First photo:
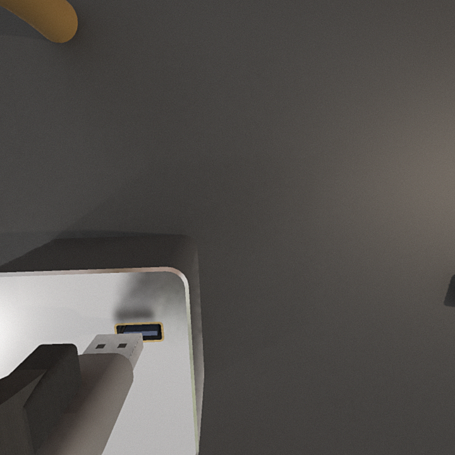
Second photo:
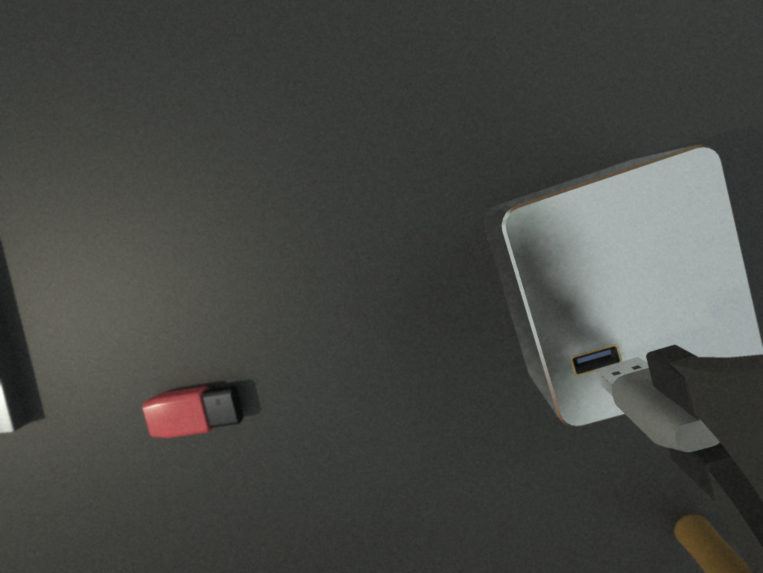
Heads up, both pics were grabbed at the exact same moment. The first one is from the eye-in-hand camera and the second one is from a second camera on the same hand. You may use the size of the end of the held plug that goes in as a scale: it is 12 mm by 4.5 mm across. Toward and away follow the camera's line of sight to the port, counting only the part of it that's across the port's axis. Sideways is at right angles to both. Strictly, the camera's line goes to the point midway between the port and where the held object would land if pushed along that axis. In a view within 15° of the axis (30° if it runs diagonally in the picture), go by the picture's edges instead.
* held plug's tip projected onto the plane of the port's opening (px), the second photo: (608, 362)
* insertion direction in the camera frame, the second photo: [0.07, -0.17, 0.98]
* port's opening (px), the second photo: (596, 360)
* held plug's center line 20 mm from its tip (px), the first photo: (85, 398)

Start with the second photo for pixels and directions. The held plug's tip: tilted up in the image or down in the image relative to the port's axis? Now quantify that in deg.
1° up
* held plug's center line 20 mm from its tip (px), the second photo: (658, 402)
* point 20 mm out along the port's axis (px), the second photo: (627, 386)
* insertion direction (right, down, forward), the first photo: [-0.03, -0.23, 0.97]
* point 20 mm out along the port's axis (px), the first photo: (115, 384)
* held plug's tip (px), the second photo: (618, 370)

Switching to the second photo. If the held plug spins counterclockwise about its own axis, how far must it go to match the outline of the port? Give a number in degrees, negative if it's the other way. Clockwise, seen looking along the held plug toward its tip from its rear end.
0
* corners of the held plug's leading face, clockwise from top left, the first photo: (96, 333), (142, 332), (143, 347), (98, 349)
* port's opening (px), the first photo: (139, 332)
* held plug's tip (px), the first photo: (120, 341)

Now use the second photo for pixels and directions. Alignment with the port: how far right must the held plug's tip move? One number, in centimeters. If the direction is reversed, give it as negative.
-0.36

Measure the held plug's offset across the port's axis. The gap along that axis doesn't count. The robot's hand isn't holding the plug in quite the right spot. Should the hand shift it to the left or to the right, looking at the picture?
It should shift it to the left.
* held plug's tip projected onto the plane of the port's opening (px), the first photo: (127, 327)
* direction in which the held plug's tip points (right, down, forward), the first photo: [-0.01, -0.20, 0.98]
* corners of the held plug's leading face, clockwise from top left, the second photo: (594, 369), (638, 356), (642, 371), (598, 383)
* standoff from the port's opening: 0.64 cm

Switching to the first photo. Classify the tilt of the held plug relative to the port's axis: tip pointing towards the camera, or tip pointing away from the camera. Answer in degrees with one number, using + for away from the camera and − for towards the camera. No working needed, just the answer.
1

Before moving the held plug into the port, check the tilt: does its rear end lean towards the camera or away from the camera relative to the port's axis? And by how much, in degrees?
1° towards

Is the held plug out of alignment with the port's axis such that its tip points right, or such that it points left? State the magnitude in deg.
2° right

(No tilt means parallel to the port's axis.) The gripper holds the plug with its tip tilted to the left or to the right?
The tip is tilted to the right.
